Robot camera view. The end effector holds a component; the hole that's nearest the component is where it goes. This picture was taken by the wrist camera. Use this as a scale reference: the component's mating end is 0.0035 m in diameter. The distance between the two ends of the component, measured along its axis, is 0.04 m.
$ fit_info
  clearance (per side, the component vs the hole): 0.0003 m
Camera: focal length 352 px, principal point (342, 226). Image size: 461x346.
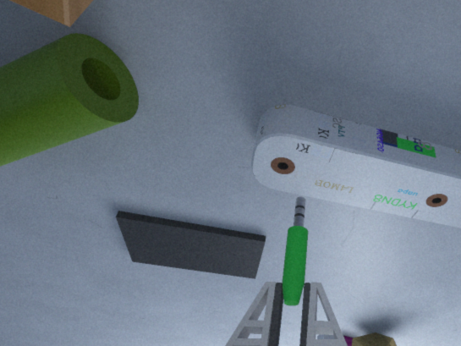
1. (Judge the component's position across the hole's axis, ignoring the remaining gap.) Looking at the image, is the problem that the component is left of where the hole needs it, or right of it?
It's right of it.

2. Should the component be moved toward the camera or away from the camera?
toward the camera
